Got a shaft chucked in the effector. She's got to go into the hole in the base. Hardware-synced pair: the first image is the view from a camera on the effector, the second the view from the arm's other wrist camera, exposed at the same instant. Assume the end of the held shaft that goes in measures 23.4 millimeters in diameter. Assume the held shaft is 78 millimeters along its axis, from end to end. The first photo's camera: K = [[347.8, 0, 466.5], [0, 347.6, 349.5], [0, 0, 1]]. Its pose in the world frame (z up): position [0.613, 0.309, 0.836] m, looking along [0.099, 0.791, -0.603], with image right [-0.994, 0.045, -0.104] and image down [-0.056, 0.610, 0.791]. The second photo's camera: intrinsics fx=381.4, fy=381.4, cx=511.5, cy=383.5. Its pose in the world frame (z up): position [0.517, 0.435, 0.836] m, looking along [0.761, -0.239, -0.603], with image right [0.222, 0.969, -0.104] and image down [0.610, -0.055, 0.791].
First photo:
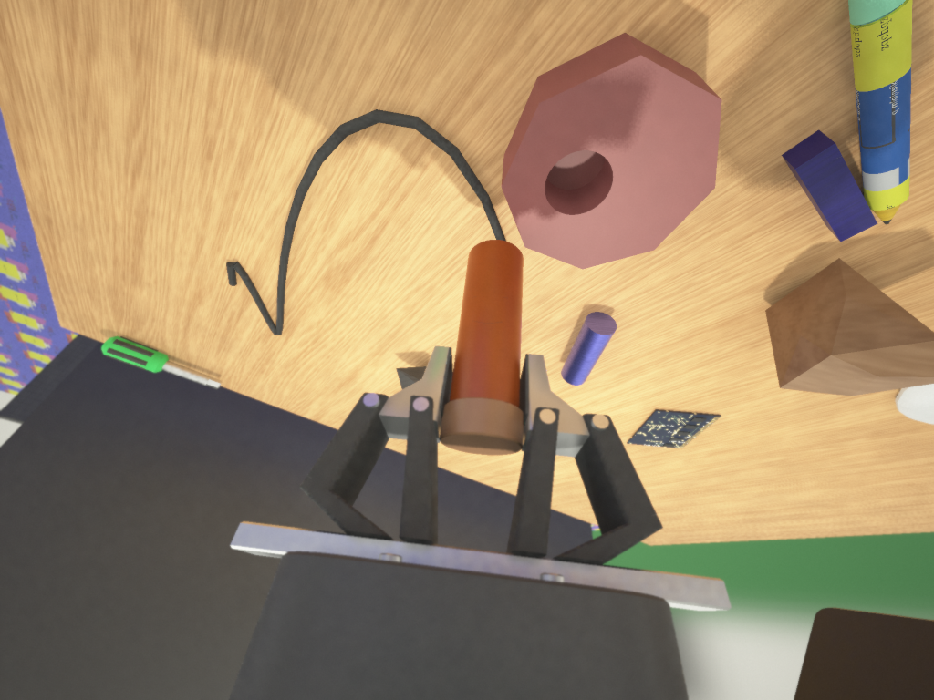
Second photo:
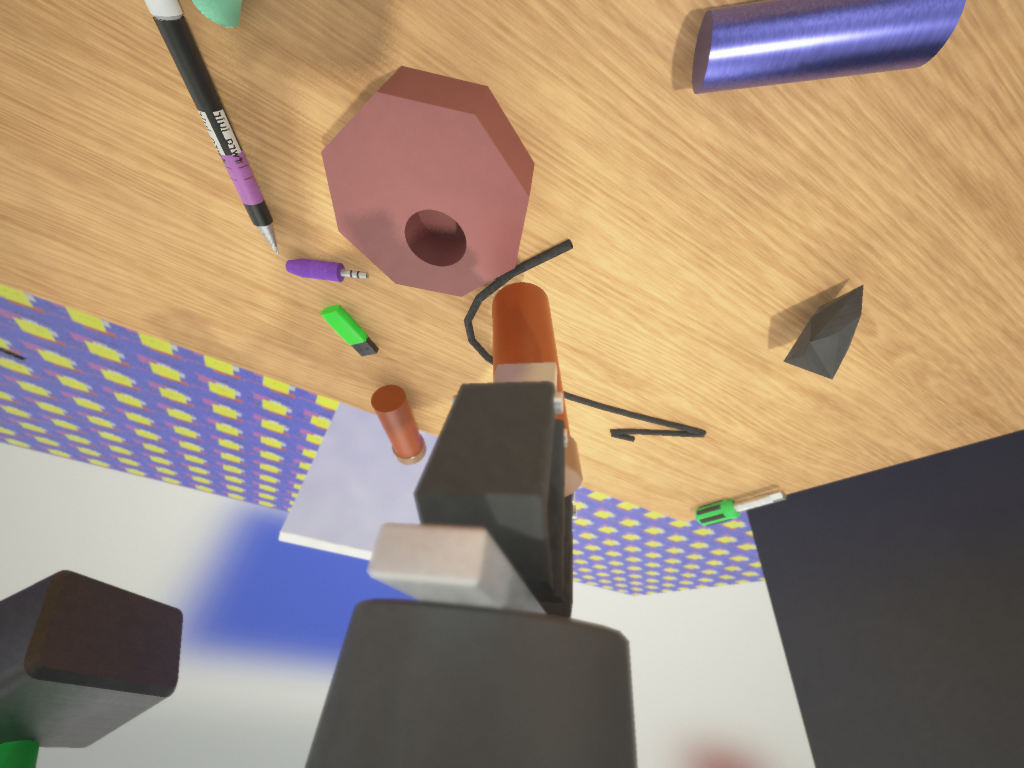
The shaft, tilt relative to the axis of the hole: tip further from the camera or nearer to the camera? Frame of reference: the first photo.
nearer
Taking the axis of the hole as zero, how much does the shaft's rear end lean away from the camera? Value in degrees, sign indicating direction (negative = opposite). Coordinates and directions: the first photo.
8
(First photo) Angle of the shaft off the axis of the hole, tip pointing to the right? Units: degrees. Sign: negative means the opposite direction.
1
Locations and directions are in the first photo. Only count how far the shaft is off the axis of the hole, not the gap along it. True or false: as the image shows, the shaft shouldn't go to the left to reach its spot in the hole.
True
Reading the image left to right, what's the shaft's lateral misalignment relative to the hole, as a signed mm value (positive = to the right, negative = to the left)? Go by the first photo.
-32.5 mm
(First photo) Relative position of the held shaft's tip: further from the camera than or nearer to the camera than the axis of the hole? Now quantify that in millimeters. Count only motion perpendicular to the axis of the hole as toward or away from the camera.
further, 24.3 mm
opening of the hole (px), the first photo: (578, 185)
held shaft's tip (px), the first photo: (495, 260)
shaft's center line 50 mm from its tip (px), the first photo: (487, 365)
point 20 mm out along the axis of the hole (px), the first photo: (583, 215)
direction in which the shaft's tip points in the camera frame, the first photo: [0.10, -0.87, 0.48]
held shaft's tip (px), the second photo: (520, 305)
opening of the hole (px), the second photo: (435, 239)
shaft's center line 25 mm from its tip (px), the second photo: (524, 349)
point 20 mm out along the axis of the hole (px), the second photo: (423, 271)
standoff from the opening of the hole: 9.0 mm
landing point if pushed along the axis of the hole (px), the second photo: (522, 291)
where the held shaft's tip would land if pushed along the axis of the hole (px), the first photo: (496, 247)
